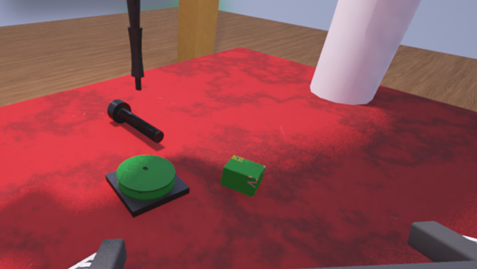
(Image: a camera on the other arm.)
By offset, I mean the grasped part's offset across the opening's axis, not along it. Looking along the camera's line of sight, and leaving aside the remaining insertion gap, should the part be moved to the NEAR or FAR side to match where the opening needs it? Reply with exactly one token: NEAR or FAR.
FAR
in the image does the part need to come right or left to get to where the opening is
right
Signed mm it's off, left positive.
1.7 mm
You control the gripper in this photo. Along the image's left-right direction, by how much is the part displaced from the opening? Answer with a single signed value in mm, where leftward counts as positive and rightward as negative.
+1.7 mm
